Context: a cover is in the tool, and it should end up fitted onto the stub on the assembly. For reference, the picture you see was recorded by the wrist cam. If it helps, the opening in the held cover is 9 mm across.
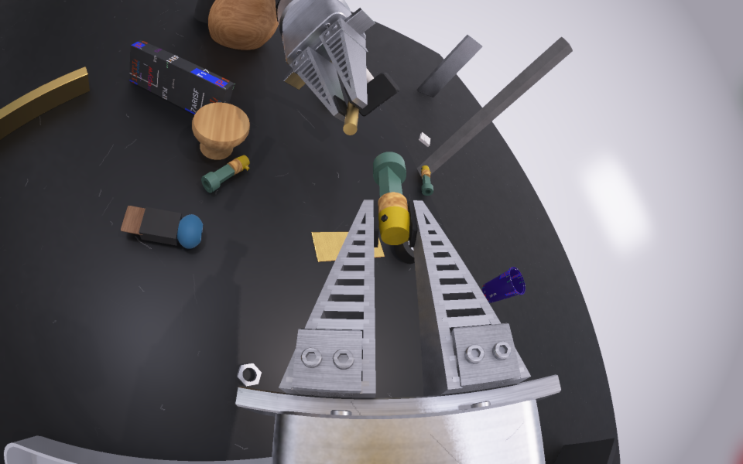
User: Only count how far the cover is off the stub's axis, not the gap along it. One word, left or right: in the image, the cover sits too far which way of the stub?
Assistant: right
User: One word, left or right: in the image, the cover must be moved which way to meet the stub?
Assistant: left
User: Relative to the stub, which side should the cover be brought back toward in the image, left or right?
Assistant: Left
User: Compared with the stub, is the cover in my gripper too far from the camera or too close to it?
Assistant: It's too far from the camera.
